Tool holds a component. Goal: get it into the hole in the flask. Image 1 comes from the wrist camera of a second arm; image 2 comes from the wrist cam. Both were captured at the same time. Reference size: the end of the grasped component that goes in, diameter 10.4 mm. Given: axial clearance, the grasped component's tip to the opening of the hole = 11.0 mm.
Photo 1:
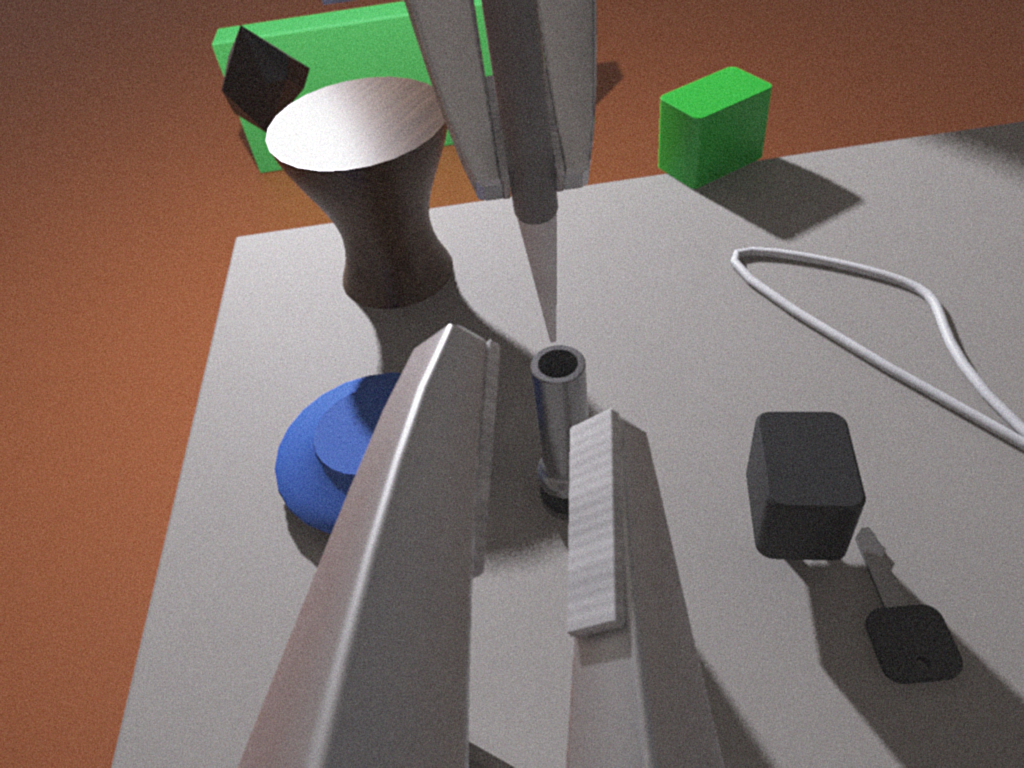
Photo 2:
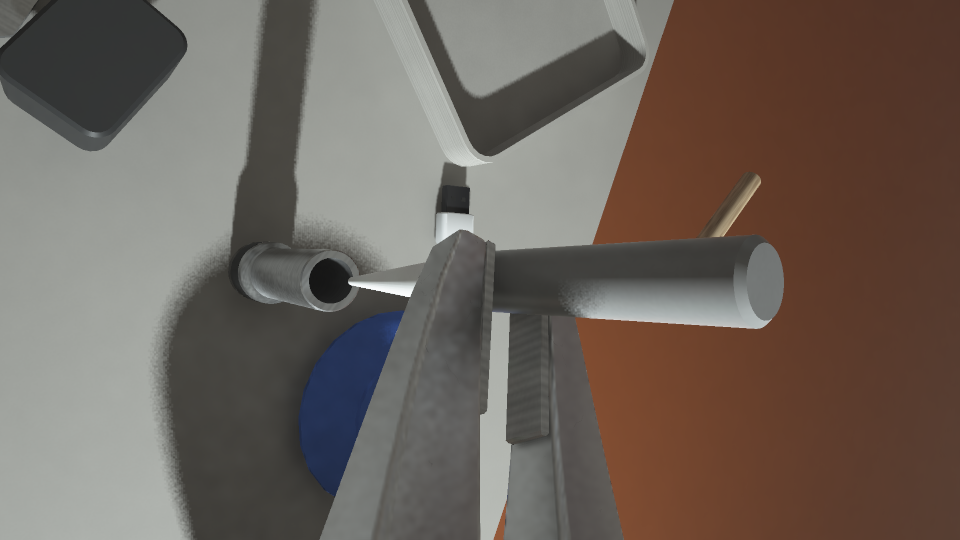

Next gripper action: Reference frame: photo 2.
Tilt the component's rear end 3° toward the bottom of the picture and 3° nearer to the camera, pivoting on its leading end. Shift the component 1 mm nearer to the camera. Then push it straight in.
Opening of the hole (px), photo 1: (557, 363)
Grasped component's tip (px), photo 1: (553, 340)
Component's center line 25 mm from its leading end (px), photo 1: (545, 278)
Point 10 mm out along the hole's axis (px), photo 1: (555, 340)
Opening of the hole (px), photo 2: (331, 280)
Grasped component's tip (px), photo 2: (351, 281)
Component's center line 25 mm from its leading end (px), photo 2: (402, 281)
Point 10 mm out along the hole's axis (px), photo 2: (346, 282)
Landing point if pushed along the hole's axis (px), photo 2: (335, 279)
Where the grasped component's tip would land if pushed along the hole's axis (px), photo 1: (555, 365)
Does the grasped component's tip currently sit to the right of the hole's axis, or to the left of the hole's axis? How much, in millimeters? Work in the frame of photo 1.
1 mm left
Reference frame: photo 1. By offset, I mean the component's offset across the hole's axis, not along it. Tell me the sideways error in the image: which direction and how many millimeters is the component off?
Left, 1 mm
